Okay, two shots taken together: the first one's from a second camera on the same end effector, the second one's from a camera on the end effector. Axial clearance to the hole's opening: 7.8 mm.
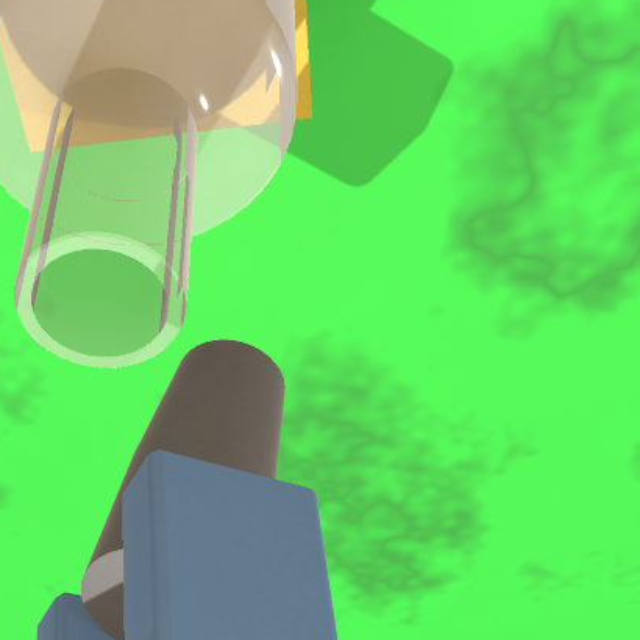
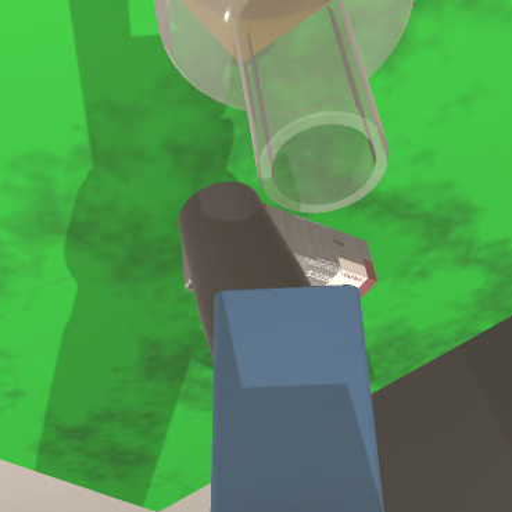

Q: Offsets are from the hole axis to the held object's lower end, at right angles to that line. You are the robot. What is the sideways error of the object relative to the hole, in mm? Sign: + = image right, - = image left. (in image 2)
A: -20 mm

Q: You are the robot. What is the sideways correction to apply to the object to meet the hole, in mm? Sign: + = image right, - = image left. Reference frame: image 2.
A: +20 mm

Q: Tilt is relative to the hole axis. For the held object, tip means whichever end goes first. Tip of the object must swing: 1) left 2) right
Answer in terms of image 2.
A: 2
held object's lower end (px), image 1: x=230, y=384
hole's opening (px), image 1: x=99, y=305
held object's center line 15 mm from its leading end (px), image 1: x=209, y=456
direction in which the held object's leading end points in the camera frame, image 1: [0.24, -0.70, 0.67]
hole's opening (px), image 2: x=323, y=166
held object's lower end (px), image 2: x=220, y=215
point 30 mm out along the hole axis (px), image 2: x=353, y=292
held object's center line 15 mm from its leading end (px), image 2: x=244, y=275
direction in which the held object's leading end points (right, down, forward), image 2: [-0.30, -0.75, 0.58]
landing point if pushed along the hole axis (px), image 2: x=216, y=184
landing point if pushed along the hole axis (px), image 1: x=231, y=346
